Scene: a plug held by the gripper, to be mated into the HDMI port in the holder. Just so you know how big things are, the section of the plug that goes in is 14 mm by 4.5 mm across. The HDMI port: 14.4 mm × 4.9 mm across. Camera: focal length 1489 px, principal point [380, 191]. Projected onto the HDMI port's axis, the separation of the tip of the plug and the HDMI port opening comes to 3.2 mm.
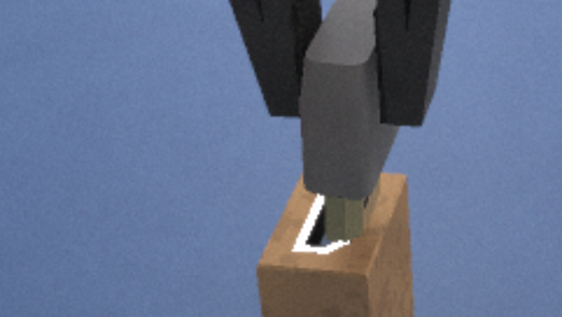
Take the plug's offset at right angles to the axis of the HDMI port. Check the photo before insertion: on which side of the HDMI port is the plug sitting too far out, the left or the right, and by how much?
The right, 2.9 mm

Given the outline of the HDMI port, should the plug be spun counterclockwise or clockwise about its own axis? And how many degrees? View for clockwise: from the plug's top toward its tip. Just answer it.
0°

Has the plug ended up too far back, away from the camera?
No

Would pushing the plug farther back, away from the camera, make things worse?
No

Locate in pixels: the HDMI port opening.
[334, 217]

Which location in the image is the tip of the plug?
[355, 213]

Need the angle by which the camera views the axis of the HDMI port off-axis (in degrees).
55°

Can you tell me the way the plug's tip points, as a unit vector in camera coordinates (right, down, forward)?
[0.01, 0.83, 0.56]

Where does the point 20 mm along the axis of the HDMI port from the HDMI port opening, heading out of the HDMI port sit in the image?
[323, 92]

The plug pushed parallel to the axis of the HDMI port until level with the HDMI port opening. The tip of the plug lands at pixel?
[356, 232]

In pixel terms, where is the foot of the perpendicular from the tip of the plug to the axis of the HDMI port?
[332, 198]

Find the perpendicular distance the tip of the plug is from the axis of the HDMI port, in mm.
5.0 mm
